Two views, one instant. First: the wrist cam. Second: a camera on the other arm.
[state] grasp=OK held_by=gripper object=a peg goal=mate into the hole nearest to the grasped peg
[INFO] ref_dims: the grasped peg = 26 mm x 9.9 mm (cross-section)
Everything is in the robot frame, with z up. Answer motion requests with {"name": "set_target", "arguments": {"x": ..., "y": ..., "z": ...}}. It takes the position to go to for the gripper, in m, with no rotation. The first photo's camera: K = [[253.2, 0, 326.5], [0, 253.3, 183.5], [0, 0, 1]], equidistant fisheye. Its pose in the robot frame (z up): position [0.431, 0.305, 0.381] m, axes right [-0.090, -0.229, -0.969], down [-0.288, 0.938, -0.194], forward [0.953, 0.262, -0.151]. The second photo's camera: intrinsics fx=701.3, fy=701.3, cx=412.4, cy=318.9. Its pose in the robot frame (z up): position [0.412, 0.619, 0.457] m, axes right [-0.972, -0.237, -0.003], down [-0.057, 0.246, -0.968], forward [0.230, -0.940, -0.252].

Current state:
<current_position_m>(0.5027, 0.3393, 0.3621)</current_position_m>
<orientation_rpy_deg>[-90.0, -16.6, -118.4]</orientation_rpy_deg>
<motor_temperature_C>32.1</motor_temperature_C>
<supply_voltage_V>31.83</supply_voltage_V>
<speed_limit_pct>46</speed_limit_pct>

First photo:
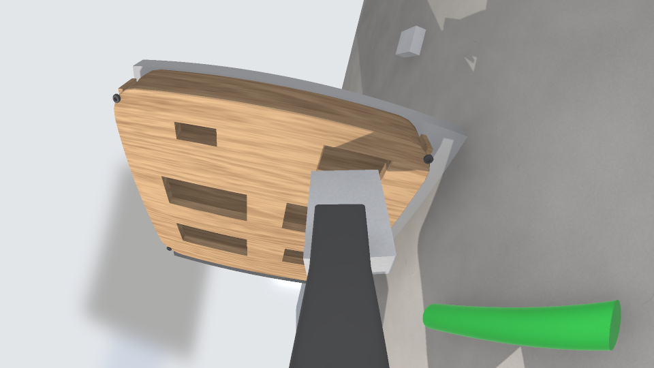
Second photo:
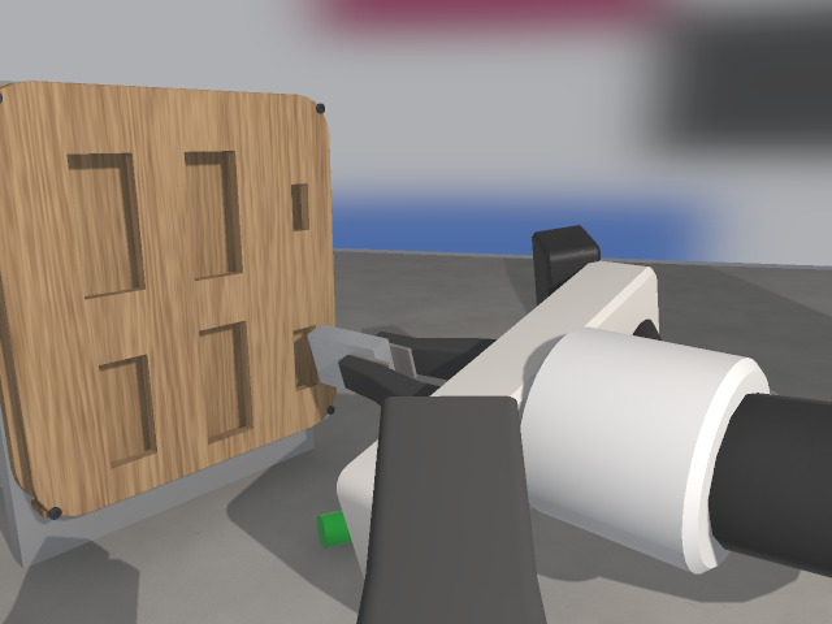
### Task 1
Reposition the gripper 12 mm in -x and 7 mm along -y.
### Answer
{"name": "set_target", "arguments": {"x": 0.4907, "y": 0.3323, "z": 0.3621}}
